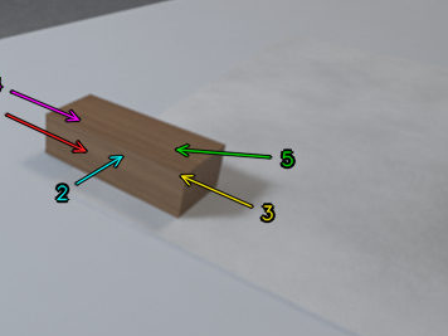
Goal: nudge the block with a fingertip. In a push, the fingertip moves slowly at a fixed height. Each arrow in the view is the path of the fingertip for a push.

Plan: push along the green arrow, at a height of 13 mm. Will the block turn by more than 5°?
Yes.
